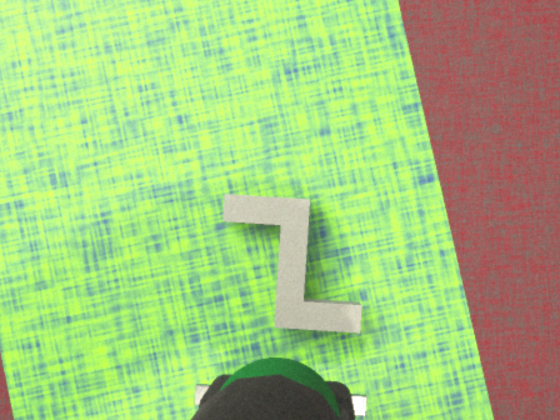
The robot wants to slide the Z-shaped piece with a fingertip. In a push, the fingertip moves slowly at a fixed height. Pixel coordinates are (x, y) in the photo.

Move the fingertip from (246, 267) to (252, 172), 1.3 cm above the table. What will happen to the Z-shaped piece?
It slides, and turns clockwise by about 15° (seen from above).
